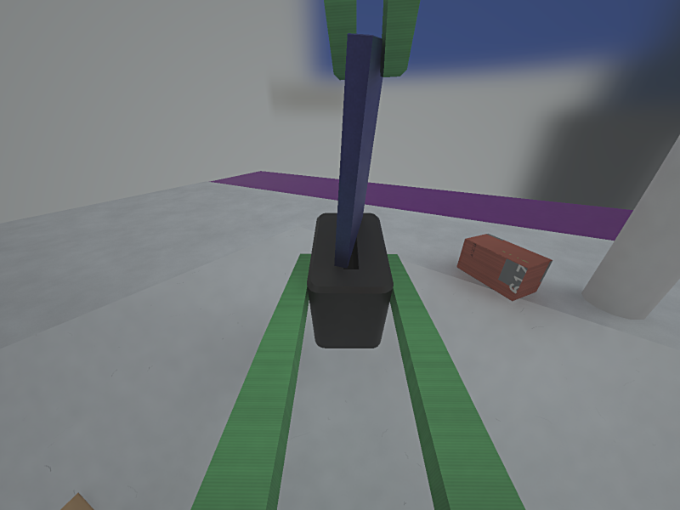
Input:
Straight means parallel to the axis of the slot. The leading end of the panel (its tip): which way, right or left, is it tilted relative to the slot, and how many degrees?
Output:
Left, 3°

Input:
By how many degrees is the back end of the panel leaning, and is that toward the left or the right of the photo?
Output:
3°, toward the right.

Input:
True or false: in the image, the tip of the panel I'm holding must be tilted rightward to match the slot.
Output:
True

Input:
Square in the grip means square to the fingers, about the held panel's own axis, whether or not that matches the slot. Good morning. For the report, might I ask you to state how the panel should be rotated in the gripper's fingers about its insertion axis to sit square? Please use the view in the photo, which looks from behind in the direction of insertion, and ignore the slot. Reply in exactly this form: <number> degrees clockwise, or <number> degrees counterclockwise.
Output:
13 degrees counterclockwise

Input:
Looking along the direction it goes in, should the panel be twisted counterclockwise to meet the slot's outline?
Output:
Yes.

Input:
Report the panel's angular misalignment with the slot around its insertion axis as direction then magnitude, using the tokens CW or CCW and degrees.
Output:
CW 13
